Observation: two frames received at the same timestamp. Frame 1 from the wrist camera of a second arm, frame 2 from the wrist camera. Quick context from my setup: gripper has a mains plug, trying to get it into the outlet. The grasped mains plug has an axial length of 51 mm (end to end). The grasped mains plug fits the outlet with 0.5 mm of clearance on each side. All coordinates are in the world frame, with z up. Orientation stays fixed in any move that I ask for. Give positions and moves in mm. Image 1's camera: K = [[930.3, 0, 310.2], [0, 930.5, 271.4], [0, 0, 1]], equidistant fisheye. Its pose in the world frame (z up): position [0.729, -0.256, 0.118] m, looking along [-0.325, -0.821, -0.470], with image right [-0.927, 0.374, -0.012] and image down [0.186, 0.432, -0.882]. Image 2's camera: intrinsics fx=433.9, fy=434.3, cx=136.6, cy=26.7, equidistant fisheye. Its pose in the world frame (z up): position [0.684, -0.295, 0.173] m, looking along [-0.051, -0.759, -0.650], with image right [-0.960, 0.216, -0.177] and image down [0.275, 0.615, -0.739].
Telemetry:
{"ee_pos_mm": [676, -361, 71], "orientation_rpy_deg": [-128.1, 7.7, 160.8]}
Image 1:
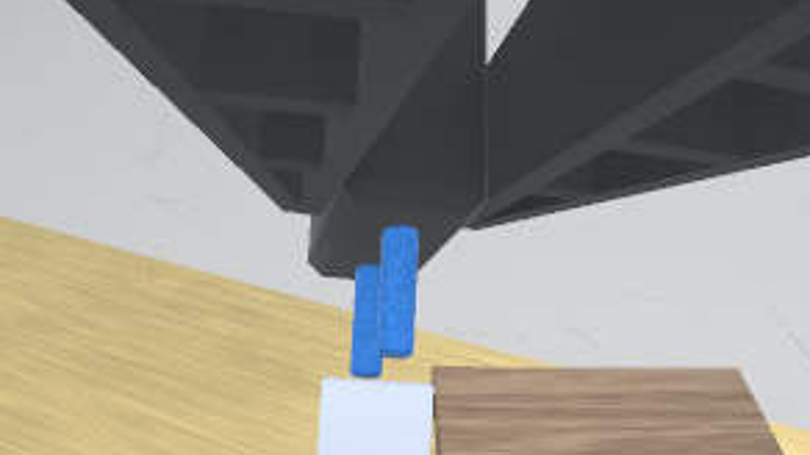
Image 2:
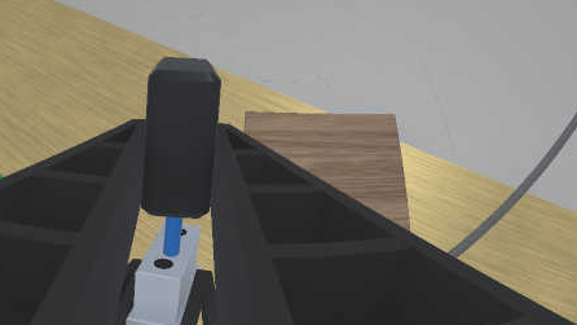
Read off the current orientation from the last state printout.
[-128.1, 7.7, 160.8]
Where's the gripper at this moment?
[676, -361, 71]
